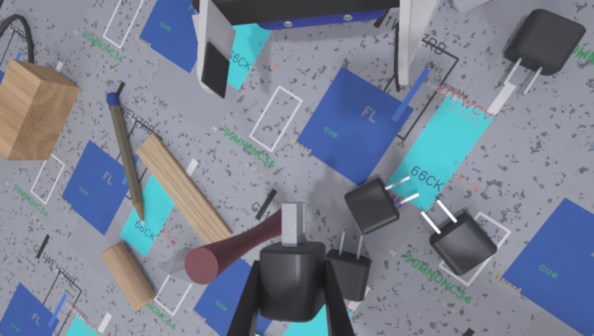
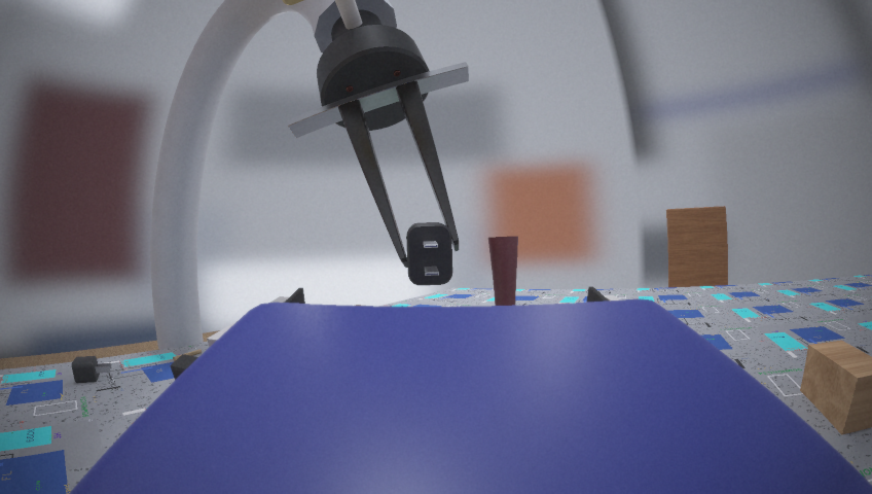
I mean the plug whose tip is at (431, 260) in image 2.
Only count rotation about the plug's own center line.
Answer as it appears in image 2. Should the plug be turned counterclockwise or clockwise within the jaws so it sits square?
counterclockwise

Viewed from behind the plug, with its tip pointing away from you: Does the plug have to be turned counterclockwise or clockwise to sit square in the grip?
clockwise
